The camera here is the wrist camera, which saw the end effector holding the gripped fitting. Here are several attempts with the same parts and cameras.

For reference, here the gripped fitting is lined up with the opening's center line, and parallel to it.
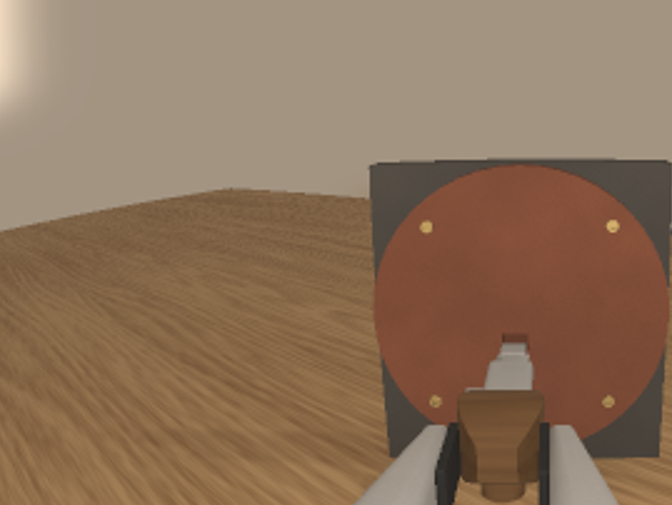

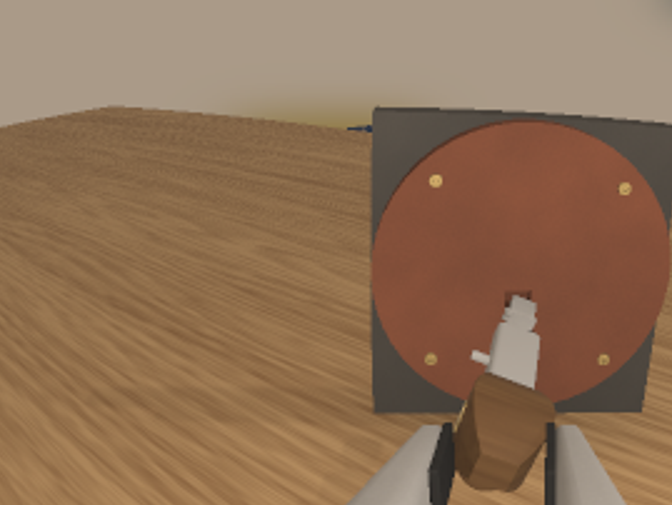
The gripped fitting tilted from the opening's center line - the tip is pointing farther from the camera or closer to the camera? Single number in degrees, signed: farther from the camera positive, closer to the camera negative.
-2
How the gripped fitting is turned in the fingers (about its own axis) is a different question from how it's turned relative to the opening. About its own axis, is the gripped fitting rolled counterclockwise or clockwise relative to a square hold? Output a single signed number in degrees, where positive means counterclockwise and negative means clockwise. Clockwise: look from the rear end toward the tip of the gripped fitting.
-23
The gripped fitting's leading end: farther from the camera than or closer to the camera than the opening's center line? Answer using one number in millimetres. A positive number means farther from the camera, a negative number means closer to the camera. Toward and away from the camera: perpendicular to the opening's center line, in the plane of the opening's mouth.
-2.4

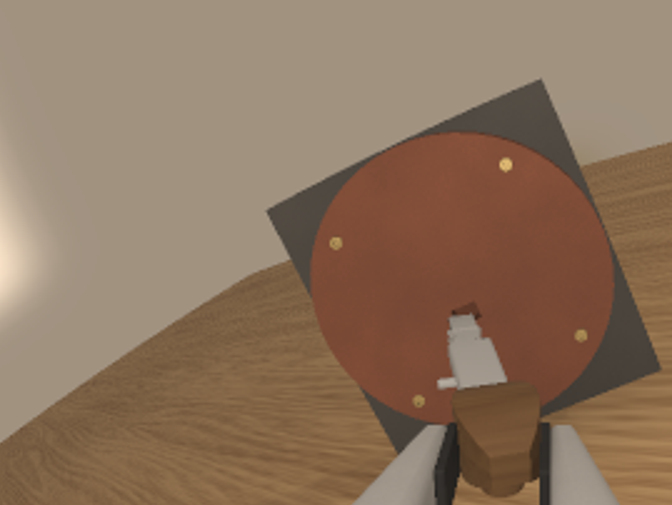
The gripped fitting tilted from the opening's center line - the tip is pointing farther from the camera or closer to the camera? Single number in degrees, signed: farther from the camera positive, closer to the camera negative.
-2
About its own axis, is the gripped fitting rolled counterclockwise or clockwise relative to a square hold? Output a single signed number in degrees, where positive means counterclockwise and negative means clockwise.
2
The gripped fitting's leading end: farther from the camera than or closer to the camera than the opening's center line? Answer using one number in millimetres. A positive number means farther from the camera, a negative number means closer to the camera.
0.9

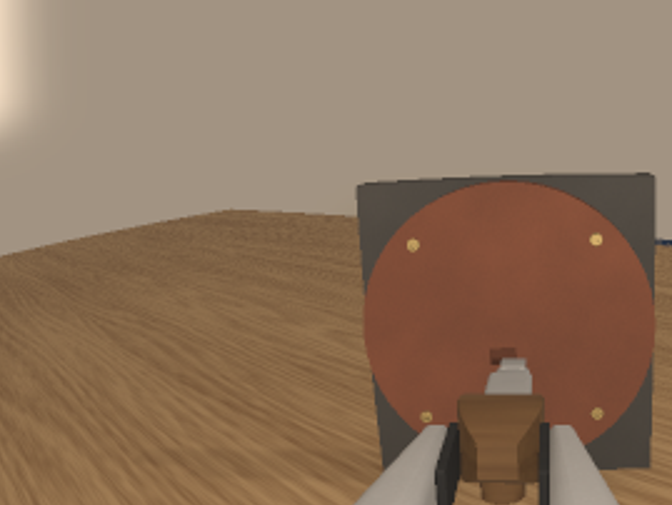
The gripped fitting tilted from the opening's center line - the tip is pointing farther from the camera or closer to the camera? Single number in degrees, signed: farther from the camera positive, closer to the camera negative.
3
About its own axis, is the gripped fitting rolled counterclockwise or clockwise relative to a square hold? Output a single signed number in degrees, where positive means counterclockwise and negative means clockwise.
0

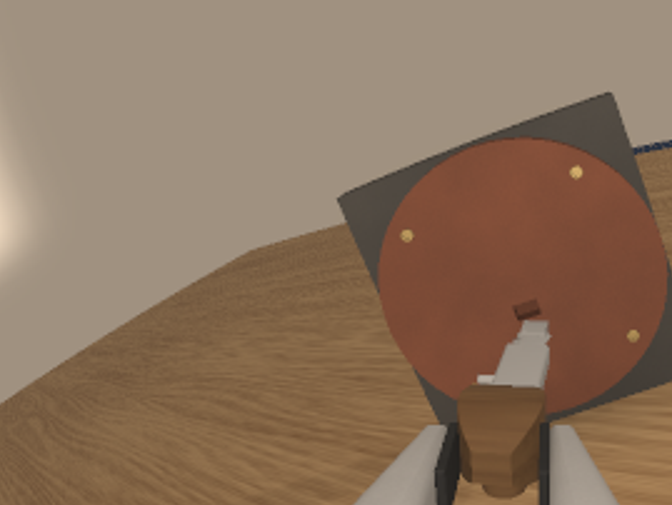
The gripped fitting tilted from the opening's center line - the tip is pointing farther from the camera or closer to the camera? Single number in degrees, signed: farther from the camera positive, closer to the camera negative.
-3
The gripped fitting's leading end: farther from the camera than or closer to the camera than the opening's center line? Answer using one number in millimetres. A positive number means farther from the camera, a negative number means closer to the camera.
-0.8

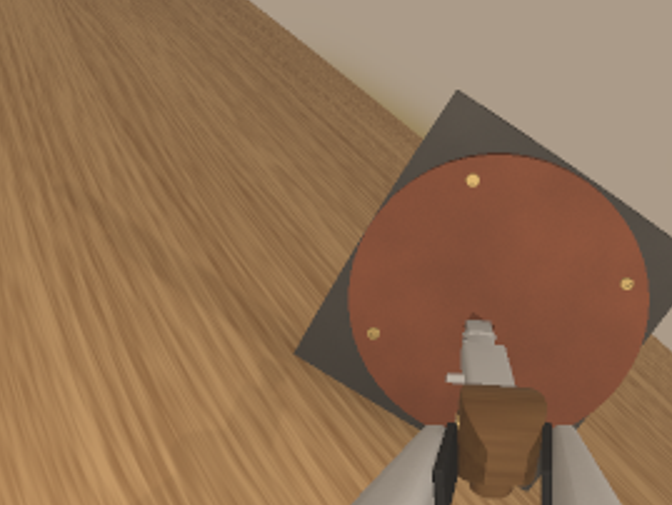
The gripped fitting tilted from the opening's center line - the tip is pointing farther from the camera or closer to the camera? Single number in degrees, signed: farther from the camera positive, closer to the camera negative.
-4
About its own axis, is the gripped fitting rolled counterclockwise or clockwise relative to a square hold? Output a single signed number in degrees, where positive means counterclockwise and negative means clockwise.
-9
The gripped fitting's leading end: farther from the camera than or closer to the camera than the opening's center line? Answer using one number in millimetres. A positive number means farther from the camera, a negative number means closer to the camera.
-2.3

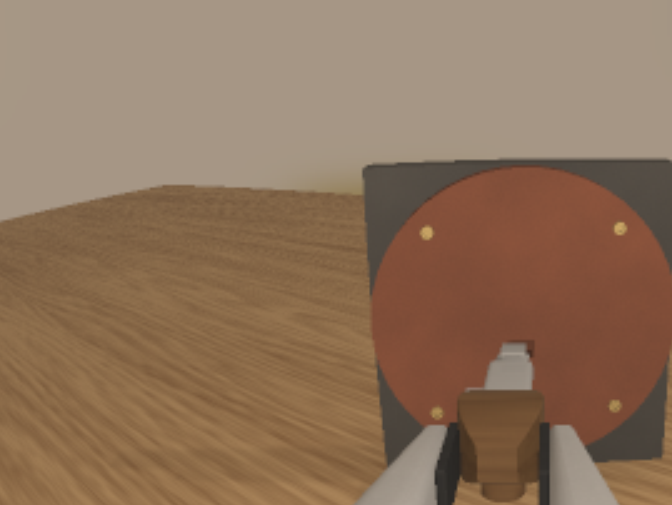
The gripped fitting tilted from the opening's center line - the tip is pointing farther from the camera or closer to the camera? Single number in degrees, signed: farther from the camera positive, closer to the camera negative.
2
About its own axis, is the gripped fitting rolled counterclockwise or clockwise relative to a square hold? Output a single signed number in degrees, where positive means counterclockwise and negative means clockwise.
0

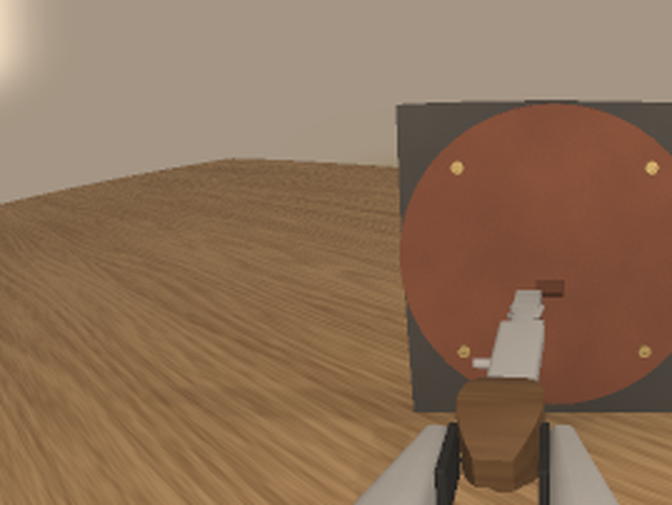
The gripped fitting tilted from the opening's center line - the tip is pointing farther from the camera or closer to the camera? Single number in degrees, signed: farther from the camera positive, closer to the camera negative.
-13
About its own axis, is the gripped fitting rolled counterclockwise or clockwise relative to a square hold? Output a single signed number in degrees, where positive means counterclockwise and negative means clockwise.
1
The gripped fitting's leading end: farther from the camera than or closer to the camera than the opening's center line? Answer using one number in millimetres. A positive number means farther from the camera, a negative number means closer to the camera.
1.1
